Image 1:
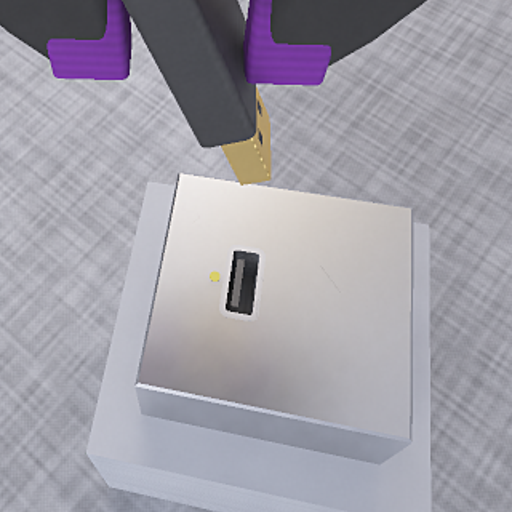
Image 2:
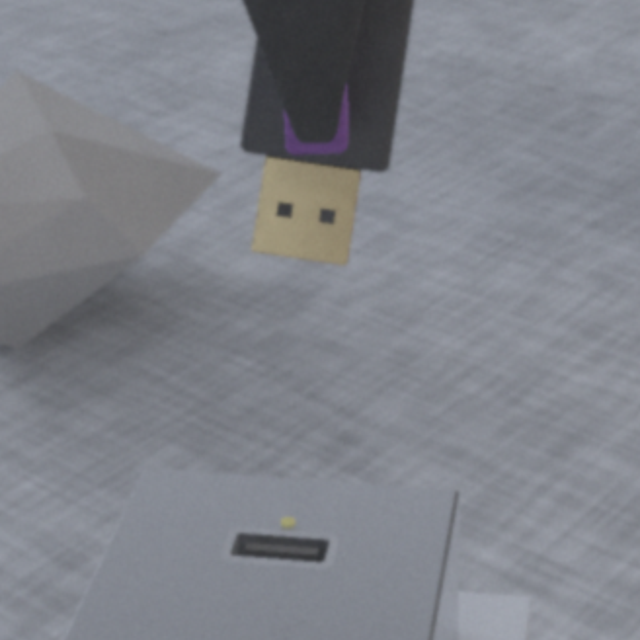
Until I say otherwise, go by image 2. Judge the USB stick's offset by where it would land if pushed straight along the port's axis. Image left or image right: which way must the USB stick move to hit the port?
Image left

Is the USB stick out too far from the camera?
Yes

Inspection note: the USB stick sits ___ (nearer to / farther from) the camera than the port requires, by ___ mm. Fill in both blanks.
Farther from, 0.7 mm

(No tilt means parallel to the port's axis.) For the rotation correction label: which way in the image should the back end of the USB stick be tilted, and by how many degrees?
Left, 10°

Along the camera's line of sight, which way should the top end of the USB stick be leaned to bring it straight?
Toward the camera

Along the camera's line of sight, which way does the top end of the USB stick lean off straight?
Away from the camera

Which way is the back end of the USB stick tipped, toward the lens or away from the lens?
Away from the lens
